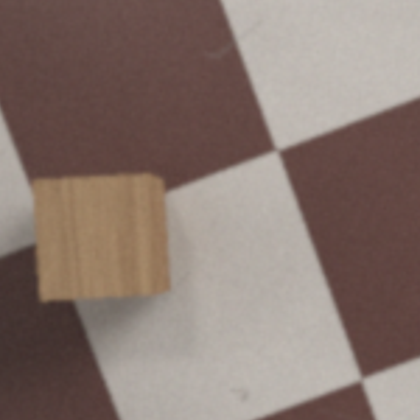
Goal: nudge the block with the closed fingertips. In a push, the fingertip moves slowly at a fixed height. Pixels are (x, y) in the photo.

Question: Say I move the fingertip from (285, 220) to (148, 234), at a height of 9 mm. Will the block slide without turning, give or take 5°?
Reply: Yes
